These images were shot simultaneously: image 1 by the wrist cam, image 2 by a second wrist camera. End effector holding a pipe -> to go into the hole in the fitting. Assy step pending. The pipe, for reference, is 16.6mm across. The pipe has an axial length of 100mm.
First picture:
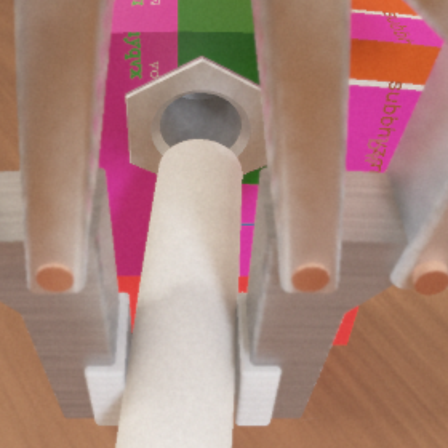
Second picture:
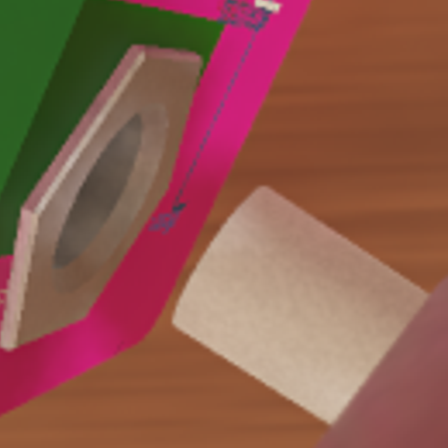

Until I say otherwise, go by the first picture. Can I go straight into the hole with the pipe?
No. Tilt the pipe's rear end 4 degrees to the right, pivoting on its leading end. Move the pipe 2 mm toward the viewer. Then slide it straight in.
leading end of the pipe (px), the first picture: x=200, y=172
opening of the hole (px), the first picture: x=200, y=131
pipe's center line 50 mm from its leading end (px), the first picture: x=180, y=383
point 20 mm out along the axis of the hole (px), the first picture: x=202, y=193
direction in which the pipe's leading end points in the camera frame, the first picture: [0.08, -0.83, 0.55]
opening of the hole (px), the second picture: x=112, y=200
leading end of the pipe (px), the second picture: x=220, y=256
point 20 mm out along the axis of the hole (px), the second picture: x=299, y=302
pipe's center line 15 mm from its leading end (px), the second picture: x=350, y=340
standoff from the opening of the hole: 11 mm
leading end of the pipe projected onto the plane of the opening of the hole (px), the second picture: x=119, y=200
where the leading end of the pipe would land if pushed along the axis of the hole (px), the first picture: x=199, y=140
